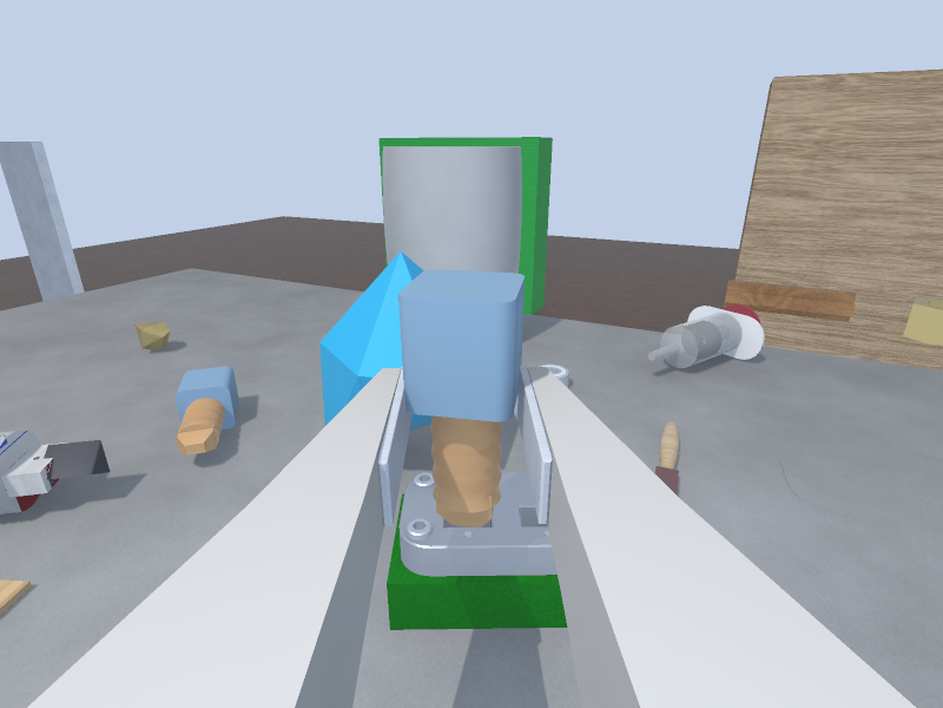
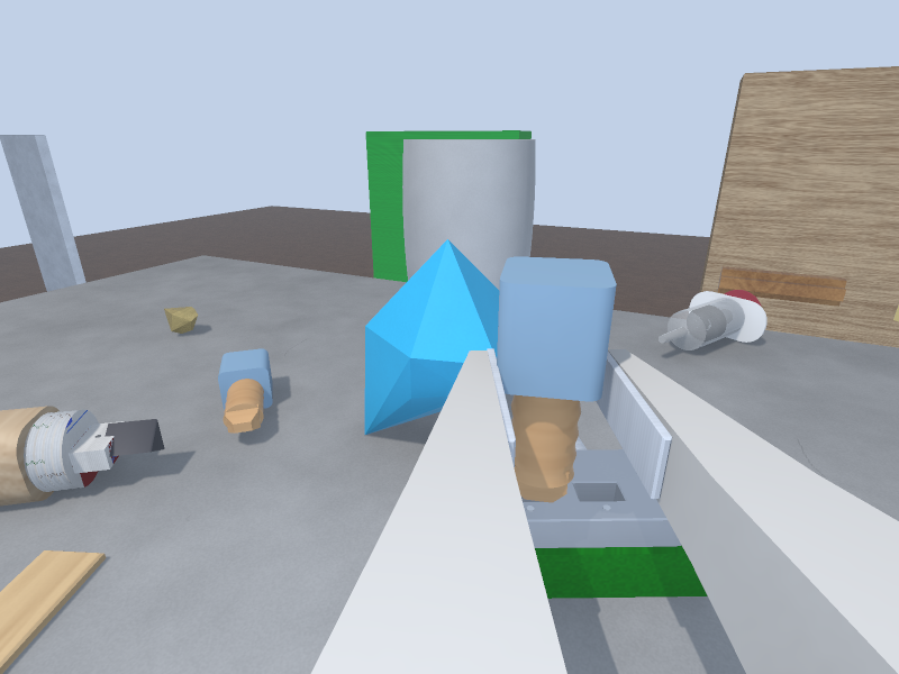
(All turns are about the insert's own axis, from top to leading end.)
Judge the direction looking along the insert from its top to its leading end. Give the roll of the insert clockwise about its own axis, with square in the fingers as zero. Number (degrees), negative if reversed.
12
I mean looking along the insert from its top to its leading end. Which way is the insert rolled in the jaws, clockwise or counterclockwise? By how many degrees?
12° clockwise
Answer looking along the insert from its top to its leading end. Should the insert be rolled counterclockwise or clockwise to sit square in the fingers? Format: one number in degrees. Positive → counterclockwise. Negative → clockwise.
12
